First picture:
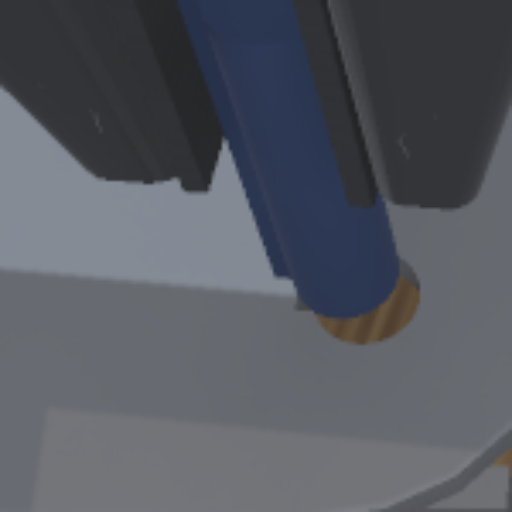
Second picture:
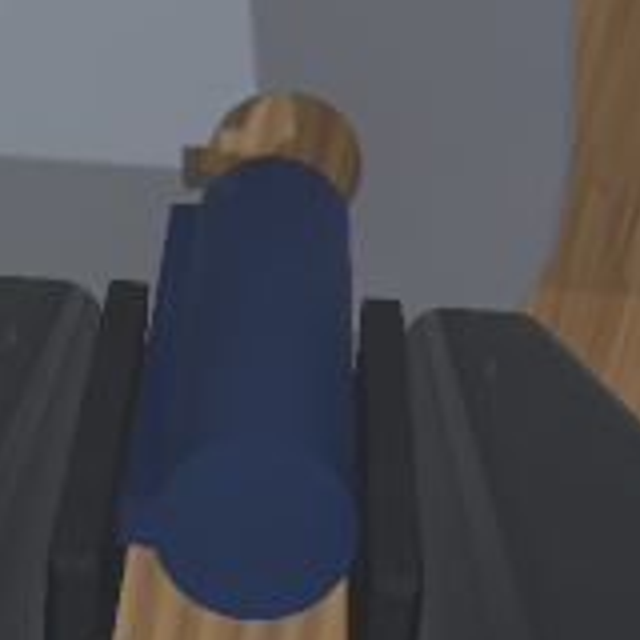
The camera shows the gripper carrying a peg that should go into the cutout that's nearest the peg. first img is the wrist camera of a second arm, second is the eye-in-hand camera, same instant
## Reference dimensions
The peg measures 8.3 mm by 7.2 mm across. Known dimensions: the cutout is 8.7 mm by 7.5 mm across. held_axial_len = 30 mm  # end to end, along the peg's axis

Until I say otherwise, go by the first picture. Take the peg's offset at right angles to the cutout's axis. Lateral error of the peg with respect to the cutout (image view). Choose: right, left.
Left
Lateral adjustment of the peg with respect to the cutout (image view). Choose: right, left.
Right
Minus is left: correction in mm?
1 mm
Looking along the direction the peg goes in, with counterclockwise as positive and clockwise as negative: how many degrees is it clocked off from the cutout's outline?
-6°
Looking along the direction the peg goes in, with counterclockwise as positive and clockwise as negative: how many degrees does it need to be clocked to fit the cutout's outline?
6°
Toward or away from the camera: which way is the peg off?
Toward the camera
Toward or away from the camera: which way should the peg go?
Away from the camera
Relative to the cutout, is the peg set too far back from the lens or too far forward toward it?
Too far forward toward the lens, 1 mm.
